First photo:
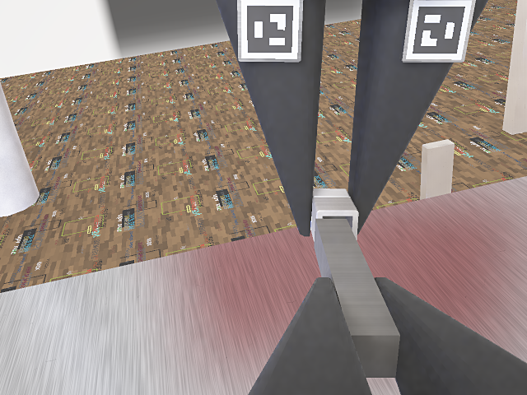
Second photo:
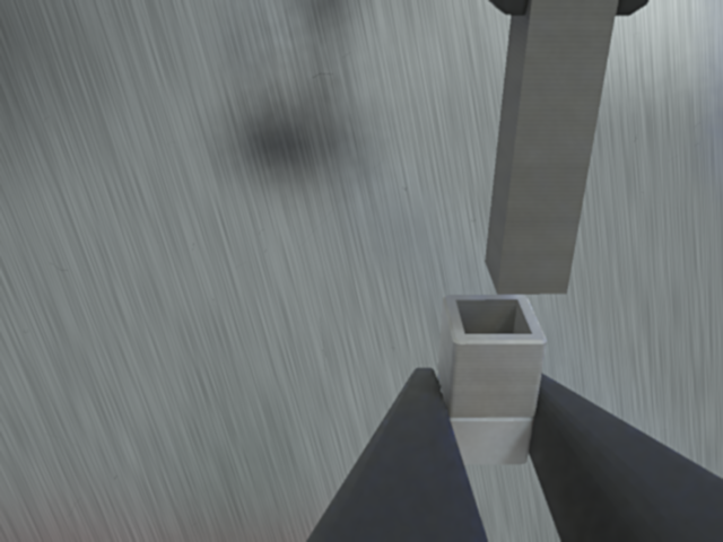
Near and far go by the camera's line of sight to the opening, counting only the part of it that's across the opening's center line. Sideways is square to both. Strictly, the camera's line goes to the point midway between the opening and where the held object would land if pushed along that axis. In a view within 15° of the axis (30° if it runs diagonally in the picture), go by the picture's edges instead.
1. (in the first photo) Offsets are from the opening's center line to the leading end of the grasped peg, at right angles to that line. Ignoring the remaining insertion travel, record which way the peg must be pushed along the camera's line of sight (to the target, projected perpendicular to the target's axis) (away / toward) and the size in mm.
Away, 3.3 mm
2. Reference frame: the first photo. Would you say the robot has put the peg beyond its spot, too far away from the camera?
No
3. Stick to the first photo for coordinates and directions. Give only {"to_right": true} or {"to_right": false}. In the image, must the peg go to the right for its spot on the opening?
{"to_right": true}
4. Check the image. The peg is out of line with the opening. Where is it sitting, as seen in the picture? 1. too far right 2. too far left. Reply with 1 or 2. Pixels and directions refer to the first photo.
2
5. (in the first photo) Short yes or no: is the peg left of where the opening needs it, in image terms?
Yes
